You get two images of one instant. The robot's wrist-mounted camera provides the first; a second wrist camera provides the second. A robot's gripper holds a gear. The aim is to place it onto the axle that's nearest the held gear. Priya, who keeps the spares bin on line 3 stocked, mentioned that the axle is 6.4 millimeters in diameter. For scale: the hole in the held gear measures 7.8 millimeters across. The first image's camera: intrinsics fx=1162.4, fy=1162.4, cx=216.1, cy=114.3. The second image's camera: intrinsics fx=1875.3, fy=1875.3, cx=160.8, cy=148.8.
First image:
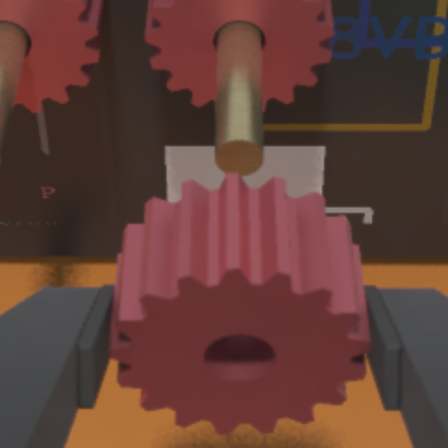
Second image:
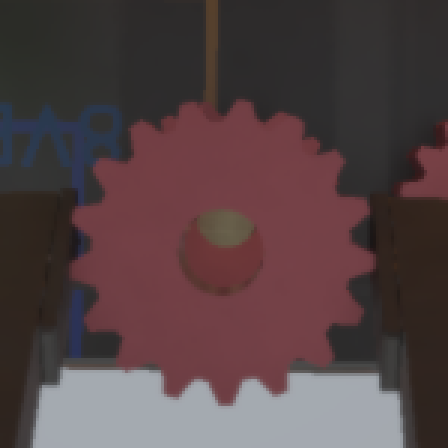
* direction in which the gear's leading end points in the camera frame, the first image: [0.01, -0.64, 0.77]
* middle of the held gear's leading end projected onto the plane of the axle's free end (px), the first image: (238, 144)
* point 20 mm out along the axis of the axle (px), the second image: (224, 221)
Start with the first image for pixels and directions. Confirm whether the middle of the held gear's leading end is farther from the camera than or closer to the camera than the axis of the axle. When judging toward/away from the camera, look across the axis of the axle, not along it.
closer
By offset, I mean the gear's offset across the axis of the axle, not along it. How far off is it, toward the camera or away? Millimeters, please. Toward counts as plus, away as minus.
+2.5 mm
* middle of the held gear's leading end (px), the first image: (238, 261)
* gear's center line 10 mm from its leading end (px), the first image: (239, 329)
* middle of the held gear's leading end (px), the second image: (224, 246)
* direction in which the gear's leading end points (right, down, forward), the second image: [0.06, 0.02, 1.00]
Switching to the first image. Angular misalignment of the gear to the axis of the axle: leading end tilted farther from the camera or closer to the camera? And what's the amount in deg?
0°
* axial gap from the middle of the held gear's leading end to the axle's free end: 20.5 mm
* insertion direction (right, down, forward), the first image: [0.02, -0.64, 0.77]
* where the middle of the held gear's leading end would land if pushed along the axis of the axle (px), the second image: (226, 239)
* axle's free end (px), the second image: (226, 217)
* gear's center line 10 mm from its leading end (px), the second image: (222, 250)
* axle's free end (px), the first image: (239, 158)
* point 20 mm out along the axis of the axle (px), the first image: (239, 272)
